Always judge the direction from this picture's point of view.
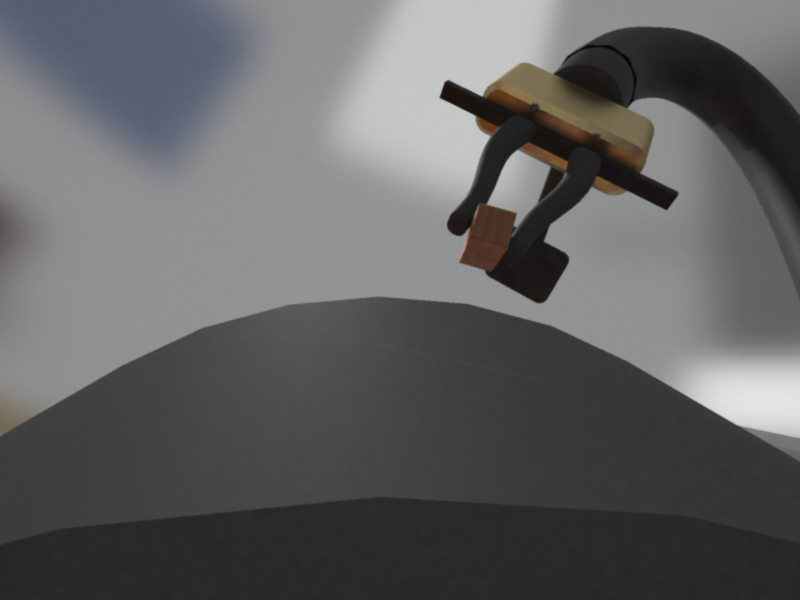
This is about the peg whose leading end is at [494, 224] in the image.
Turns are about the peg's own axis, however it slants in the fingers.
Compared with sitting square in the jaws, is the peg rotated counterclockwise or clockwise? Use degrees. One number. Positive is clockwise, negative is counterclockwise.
-14.4
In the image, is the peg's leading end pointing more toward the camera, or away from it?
Toward
